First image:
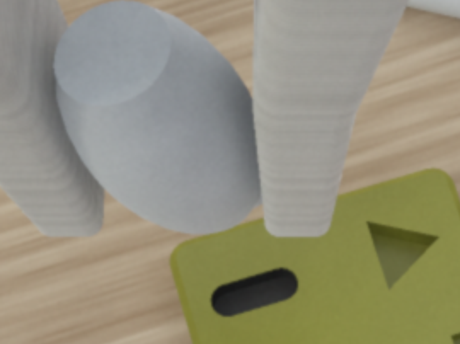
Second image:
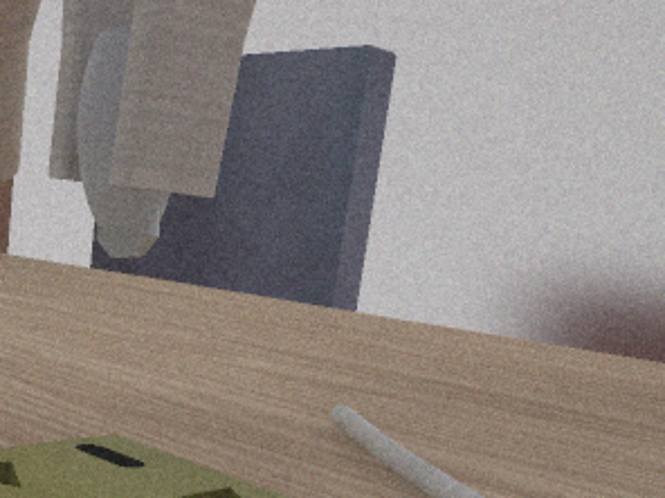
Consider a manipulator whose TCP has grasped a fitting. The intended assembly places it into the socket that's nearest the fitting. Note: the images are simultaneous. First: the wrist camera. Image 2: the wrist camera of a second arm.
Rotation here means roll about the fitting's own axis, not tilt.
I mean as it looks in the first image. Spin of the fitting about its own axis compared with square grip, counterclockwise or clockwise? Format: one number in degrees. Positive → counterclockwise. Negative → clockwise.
14
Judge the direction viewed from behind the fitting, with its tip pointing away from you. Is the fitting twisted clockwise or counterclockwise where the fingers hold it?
Counterclockwise
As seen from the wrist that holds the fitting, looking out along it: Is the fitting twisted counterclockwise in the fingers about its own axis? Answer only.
Yes
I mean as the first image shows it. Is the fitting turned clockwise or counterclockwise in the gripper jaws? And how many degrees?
14 degrees counterclockwise
